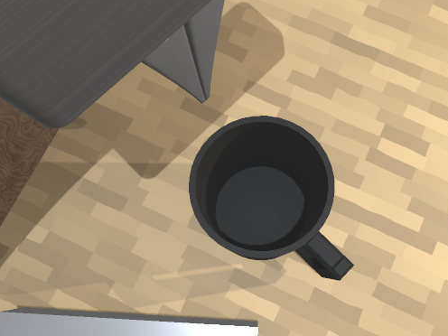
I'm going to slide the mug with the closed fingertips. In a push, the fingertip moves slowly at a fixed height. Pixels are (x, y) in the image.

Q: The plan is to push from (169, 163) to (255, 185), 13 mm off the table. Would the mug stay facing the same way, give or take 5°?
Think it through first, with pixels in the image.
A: In the image, it goes mostly right.
The center of mass is at (267, 208). Projected to the push's height, it's at (266, 213).
The push's line passes above the center of mass.
Pushing right, above the center of mass, turns it clockwise.
Answer: No.
